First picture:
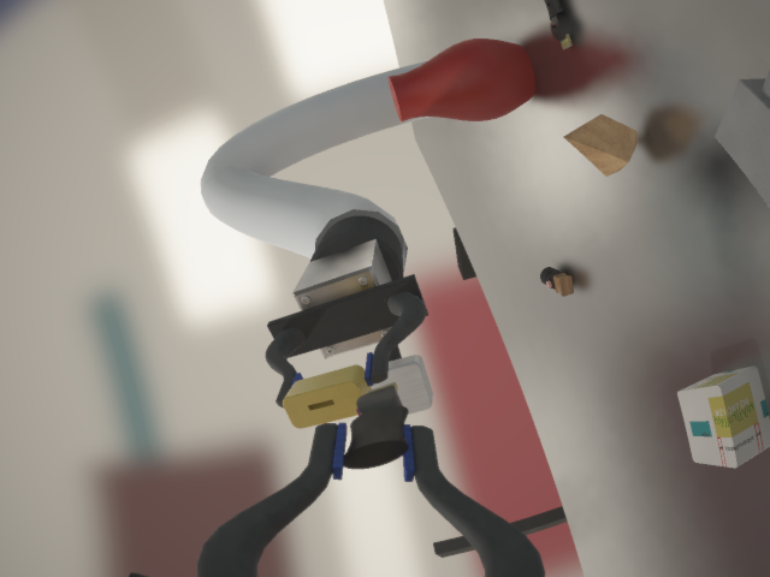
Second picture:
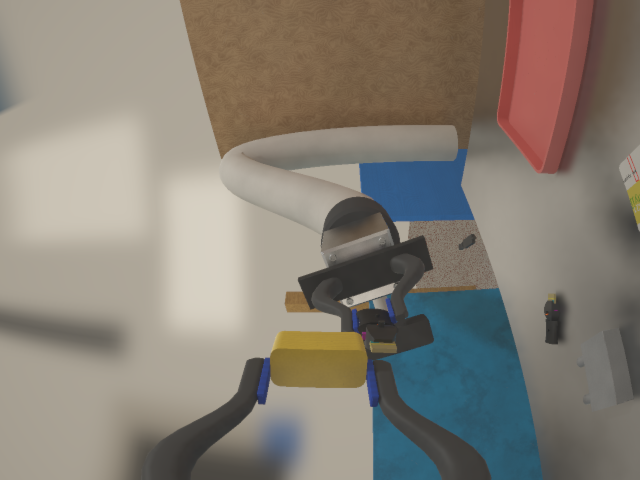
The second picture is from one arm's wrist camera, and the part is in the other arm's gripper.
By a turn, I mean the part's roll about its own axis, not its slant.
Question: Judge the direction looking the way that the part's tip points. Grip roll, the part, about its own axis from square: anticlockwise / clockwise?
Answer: anticlockwise
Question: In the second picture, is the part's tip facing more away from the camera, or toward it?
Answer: toward
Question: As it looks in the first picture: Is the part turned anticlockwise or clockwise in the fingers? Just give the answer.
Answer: anticlockwise
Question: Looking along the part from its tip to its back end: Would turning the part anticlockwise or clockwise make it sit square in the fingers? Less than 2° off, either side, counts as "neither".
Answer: anticlockwise
